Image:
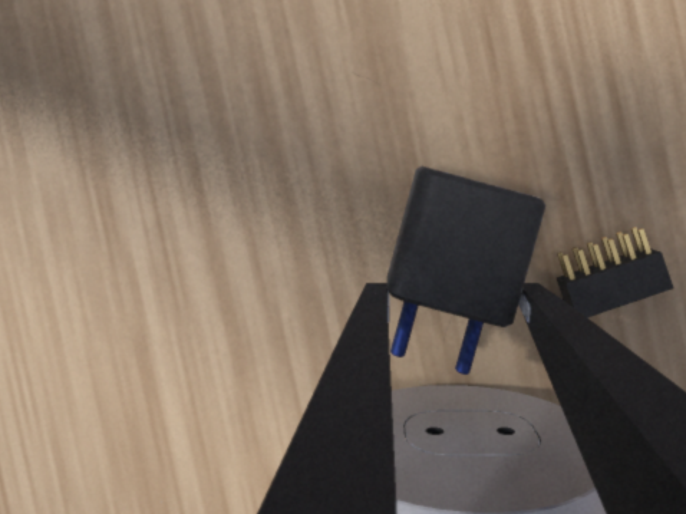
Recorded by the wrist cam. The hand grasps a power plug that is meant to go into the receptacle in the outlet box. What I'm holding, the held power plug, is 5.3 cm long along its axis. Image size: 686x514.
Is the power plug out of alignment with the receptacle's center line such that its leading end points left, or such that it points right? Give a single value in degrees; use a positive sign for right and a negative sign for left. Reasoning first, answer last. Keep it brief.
Leading end at (429, 363)
50 mm back along its center line: (476, 193)
If it were straight, that would be at (429, 187)
The difference has a component of 46.6 px right
At about 3.58 px/mm, that's 46.6 / 3.58 = 13.0 mm
Its back end leans asin(13.0 / 50) = 15° that way, so its leading end points left
Answer: -15
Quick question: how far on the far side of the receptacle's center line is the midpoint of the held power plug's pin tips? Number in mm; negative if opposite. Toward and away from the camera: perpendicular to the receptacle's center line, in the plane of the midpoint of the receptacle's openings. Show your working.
Leading end at (429, 363), receptacle at (470, 431)
Gap along the axis ≈ 14.9 mm
Pushed straight in, it lands at (429, 415)
Its miss has a component of 13.3 px to the far side
Scale that way ≈ 1.49 px/mm
Offset = 13.3 / 1.49 = 8.9 mm
Answer: +8.9
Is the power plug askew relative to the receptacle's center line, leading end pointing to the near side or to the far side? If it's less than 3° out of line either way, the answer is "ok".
ok
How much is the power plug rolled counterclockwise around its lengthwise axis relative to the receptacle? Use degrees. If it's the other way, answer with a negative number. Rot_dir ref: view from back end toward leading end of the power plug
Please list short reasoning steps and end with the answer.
Across its leading end, its midline runs from (390, 353) to (469, 374)
Matched to the receptacle, that would run from (390, 353) to (469, 374)
So it's rolled about 0°
Answer: 0
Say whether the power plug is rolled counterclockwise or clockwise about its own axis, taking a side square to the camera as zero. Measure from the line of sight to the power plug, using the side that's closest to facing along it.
Counterclockwise
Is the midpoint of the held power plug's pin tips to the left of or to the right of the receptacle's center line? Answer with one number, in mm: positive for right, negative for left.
-11.1
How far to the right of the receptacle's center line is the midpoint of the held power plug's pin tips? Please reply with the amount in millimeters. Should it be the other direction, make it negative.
-11.1
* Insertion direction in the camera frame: [0.00, 1.00, 0.01]
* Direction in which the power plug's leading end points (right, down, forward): [-0.26, 0.97, 0.04]
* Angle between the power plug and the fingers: 99°
